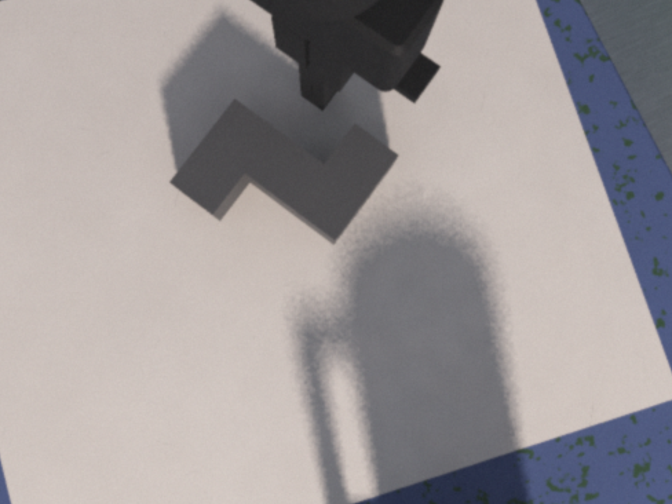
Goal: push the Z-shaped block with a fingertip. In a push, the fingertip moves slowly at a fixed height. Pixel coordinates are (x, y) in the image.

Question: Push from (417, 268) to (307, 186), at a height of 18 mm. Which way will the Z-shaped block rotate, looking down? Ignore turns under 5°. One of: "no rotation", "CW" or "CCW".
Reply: no rotation
